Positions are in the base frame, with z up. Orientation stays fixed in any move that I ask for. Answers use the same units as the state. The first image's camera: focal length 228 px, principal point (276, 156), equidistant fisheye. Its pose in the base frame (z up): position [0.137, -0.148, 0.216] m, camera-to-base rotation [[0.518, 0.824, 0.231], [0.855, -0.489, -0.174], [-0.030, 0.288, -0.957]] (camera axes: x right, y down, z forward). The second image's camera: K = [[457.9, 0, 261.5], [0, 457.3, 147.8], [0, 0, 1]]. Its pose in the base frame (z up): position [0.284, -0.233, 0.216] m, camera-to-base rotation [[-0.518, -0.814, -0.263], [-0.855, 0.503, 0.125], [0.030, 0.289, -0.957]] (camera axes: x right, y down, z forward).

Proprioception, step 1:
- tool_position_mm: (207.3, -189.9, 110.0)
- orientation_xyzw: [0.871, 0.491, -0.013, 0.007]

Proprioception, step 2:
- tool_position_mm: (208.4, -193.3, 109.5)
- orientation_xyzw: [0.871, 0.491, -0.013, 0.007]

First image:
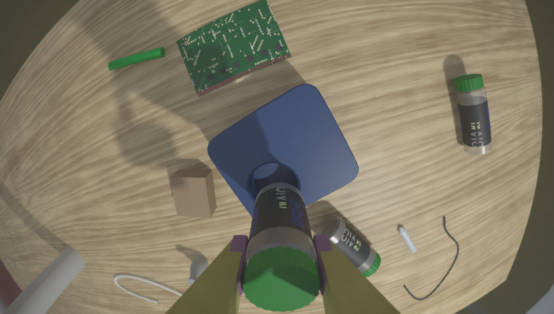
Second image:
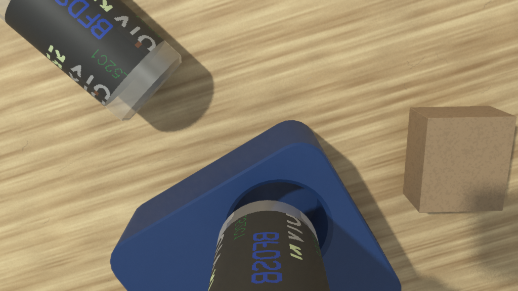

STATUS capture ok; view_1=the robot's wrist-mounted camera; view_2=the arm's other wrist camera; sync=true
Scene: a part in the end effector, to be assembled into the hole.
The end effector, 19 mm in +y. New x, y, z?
(208.4, -174.3, 109.5)
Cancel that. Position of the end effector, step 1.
(207.3, -189.9, 110.0)
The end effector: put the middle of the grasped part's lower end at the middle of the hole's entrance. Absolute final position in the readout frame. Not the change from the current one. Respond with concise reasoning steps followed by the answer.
Now at (208.4, -193.3, 109.5)
Move by (-6.9, -2.5, -19.9)
x: 208.4 - 6.9 = 201.5
y: -193.3 - 2.5 = -195.8
z: 109.5 - 19.9 = 89.6
Answer: (201.5, -195.8, 89.6)
